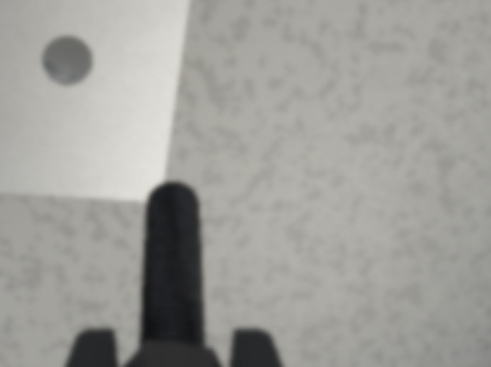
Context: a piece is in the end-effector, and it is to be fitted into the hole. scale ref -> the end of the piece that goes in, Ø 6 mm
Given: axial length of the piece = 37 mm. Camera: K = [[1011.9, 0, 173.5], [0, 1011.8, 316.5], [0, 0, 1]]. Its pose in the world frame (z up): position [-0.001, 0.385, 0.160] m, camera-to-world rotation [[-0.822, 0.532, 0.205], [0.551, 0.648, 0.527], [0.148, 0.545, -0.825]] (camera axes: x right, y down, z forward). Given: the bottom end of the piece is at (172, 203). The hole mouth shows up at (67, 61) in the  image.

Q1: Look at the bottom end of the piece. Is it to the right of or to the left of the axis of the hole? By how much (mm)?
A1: Right, 8 mm
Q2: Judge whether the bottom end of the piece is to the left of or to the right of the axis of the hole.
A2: Right
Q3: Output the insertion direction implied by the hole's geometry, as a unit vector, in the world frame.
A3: [0.00, 0.00, -1.00]
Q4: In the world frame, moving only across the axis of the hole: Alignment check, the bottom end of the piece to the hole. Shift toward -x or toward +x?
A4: +x
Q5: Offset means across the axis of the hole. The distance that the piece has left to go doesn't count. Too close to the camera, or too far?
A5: Too far.
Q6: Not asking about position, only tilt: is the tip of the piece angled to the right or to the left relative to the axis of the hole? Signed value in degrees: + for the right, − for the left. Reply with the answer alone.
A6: 9
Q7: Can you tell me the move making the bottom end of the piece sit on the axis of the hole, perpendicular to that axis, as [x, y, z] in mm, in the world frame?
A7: [5.8, -7.1, 0.0]
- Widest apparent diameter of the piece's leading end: 53 px
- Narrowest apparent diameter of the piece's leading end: 47 px
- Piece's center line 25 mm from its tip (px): (172, 341)
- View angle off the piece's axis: 29°
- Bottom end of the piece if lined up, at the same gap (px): (90, 186)
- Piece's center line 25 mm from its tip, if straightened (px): (214, 333)
